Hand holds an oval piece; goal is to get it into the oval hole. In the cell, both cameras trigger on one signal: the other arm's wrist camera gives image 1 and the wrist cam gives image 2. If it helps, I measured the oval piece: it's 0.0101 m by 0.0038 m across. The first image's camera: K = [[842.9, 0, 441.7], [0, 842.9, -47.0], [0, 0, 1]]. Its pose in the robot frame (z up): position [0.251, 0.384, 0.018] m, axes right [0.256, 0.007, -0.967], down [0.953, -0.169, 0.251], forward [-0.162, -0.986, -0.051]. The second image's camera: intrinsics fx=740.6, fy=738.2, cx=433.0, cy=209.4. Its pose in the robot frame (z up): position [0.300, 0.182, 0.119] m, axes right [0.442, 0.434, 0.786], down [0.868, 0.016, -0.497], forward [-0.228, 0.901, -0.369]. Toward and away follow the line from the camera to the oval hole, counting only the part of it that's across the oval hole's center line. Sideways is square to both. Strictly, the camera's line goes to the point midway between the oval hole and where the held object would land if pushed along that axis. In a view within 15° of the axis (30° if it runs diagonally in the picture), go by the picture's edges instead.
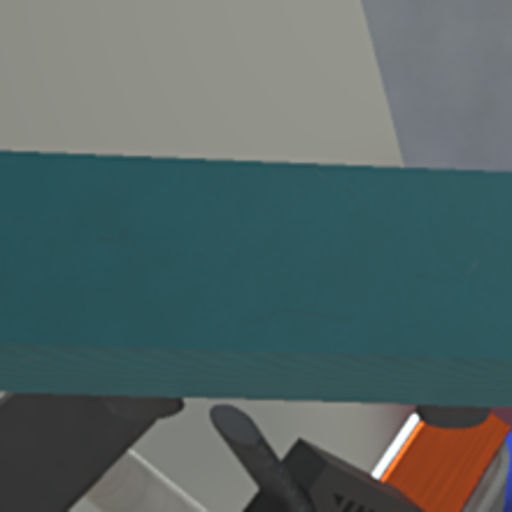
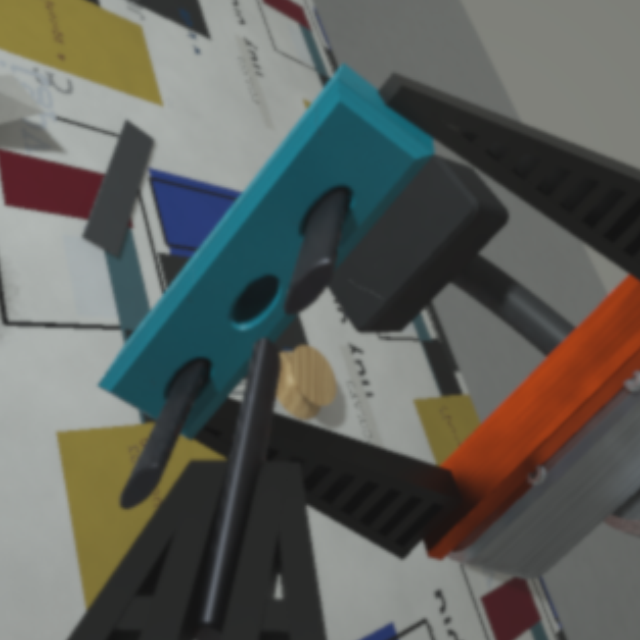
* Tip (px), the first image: (233, 423)
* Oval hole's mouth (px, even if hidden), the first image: (288, 333)
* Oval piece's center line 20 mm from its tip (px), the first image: (284, 496)
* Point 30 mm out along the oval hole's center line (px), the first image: (302, 417)
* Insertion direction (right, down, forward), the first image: [0.07, -0.71, -0.71]
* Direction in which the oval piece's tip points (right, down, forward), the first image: [-0.24, -0.82, -0.52]
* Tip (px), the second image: (267, 359)
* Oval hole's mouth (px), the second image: (254, 302)
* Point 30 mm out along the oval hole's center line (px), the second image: (214, 407)
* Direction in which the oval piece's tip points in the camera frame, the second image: [-0.01, -0.67, 0.74]
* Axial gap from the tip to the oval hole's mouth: 27 mm
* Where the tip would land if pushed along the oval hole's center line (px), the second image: (293, 272)
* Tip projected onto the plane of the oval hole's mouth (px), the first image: (207, 347)
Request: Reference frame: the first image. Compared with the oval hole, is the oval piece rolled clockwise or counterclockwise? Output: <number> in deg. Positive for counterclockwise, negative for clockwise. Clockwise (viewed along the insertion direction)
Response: 35
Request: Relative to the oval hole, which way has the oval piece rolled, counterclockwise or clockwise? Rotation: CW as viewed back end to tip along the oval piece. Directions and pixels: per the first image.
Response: Counterclockwise
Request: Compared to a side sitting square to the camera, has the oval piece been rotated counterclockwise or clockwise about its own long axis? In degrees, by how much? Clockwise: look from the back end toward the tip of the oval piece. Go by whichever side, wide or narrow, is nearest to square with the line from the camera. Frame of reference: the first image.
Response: Clockwise, 12°
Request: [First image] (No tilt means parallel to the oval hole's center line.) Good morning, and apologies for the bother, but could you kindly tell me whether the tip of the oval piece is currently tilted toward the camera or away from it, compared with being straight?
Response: Away
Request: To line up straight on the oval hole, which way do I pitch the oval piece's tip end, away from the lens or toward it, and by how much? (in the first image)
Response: Toward the lens, 18°
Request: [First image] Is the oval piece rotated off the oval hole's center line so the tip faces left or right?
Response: Left
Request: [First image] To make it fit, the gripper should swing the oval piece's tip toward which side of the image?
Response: Right
